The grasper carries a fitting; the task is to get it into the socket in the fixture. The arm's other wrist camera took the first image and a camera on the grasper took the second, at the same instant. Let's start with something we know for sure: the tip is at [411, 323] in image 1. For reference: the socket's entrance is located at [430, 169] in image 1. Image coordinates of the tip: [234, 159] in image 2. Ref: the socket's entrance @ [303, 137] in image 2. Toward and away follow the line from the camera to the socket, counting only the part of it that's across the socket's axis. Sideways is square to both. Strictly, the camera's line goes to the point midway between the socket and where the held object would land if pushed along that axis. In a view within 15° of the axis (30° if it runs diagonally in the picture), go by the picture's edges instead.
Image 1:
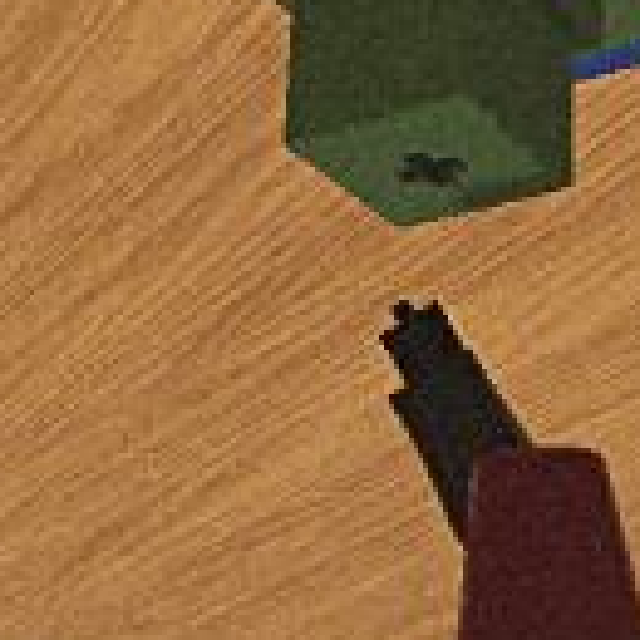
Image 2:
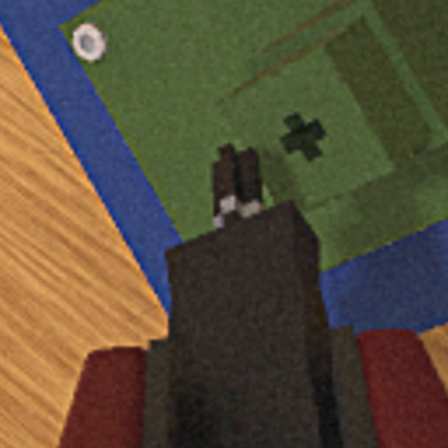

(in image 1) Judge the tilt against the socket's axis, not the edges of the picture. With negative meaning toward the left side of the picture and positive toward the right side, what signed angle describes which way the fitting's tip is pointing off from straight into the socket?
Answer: -20°
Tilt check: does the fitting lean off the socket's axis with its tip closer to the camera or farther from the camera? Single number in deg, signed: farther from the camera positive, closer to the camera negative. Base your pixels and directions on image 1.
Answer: 28
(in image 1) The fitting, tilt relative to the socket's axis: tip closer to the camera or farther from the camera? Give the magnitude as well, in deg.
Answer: 28° farther
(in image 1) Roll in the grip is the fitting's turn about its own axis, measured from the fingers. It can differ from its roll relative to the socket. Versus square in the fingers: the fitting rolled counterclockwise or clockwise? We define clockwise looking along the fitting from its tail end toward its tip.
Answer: Counterclockwise
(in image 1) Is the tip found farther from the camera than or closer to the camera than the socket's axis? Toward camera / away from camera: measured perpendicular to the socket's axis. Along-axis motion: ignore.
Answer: Farther
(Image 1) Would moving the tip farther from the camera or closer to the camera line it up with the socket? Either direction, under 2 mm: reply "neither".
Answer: Closer
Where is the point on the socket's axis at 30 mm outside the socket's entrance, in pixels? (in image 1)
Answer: [418, 507]
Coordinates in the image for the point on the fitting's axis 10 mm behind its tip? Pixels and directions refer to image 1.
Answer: [451, 397]
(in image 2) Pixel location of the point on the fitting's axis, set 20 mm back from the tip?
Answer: [244, 284]
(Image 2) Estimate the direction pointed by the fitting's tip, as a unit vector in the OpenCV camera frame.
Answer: [-0.01, -0.56, 0.83]
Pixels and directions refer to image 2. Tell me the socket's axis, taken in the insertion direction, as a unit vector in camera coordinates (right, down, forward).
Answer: [0.47, -0.22, 0.85]
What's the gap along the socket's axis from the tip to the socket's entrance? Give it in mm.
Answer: 12.7 mm
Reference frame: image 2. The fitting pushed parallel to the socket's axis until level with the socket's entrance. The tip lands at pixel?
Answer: [276, 124]
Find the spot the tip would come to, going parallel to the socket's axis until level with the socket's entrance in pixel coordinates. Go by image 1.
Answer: [417, 189]
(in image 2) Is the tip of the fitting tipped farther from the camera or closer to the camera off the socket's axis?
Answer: Farther
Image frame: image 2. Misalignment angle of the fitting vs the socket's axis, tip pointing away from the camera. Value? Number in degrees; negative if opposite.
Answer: 5
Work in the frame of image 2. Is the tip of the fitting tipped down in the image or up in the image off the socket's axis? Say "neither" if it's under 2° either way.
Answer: Up
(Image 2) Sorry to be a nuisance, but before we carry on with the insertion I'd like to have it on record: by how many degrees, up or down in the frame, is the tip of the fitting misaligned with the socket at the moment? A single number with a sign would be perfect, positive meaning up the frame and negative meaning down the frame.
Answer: +34°
